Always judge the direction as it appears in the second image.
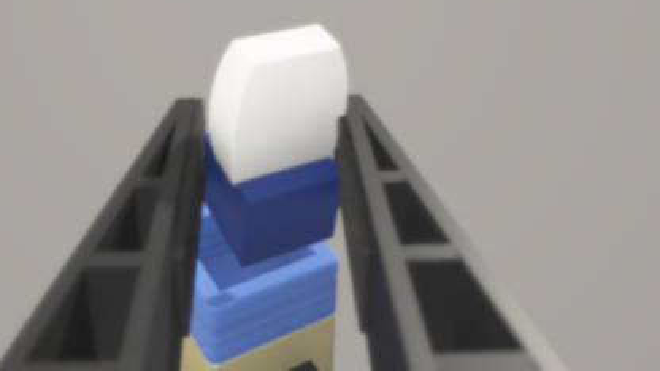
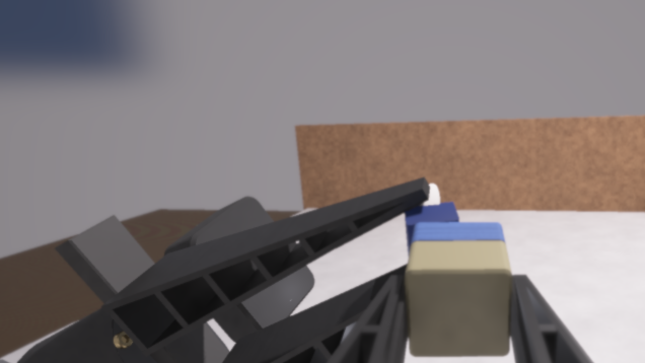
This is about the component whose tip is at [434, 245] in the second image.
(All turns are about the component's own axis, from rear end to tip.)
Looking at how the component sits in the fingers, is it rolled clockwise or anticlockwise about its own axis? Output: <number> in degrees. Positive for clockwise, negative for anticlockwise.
26
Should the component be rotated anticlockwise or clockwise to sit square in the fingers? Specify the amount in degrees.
Anticlockwise, 26 deg
